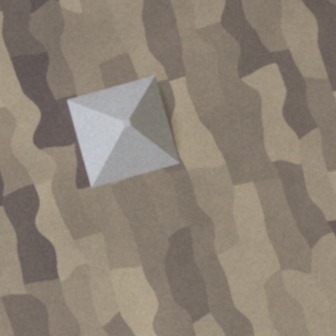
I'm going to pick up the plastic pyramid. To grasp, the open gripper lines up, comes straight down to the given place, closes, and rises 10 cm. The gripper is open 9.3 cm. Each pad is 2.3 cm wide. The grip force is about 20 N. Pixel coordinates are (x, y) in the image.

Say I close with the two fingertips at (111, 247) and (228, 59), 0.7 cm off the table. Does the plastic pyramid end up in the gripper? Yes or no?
No
